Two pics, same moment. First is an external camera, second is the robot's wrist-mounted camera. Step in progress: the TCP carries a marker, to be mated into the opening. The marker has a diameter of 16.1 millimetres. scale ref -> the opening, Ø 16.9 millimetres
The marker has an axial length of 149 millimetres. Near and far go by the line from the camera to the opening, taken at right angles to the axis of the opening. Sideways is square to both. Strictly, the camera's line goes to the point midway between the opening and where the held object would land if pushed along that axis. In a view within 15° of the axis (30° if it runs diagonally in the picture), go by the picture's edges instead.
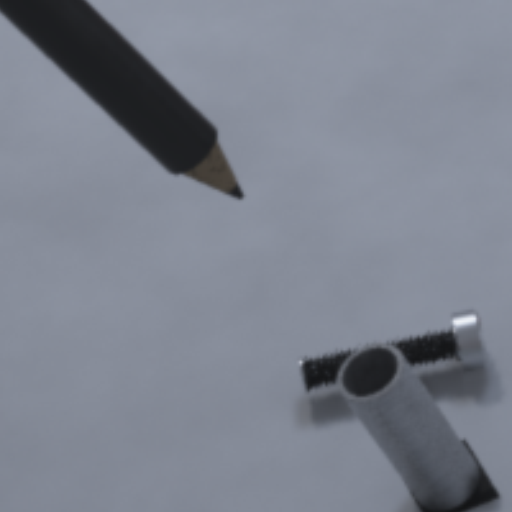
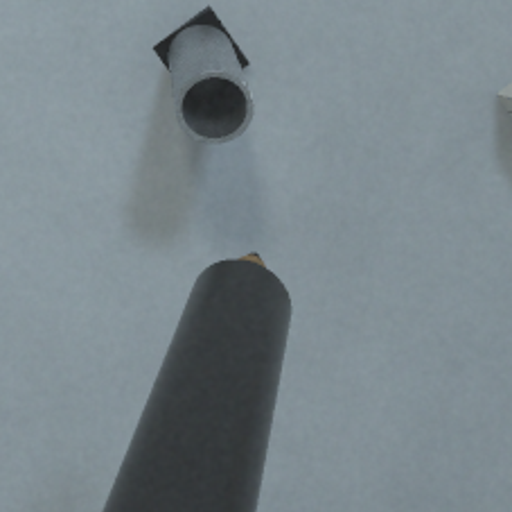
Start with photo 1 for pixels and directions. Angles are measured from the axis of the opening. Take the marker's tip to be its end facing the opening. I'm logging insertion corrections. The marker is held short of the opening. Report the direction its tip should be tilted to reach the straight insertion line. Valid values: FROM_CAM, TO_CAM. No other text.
FROM_CAM
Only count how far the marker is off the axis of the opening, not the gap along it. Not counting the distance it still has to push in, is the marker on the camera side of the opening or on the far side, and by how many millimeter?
On the camera side, 3.4 mm.
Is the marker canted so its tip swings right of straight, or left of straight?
Right
